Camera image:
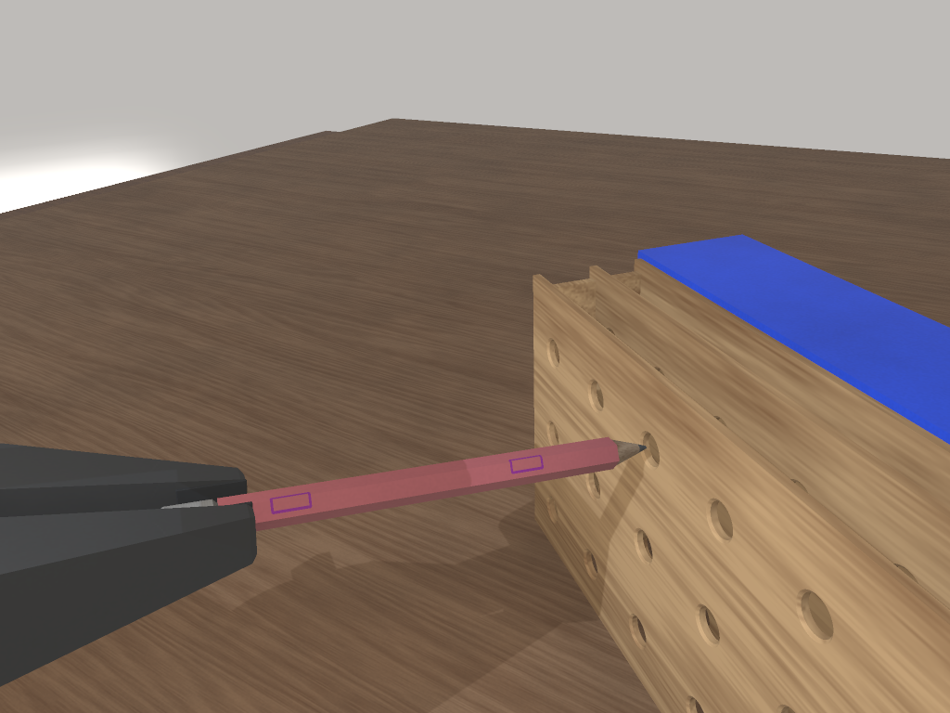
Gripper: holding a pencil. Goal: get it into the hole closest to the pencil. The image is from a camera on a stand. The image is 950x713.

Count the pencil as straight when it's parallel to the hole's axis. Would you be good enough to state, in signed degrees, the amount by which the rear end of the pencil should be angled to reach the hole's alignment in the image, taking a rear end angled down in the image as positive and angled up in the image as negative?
+3°

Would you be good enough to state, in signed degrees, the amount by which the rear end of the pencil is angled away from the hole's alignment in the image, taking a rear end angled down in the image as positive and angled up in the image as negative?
-3°

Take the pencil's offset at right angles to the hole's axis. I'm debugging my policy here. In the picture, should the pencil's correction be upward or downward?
Downward

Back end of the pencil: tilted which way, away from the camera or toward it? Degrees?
Toward the camera, 7°

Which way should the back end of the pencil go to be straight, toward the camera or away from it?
Away from the camera, by 7°.

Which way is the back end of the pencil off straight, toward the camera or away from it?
Toward the camera, by 7°.

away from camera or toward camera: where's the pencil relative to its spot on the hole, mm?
away from camera, 1.1 mm

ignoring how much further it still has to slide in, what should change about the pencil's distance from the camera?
make it closer

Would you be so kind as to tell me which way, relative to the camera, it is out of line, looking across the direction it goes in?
Away from the camera
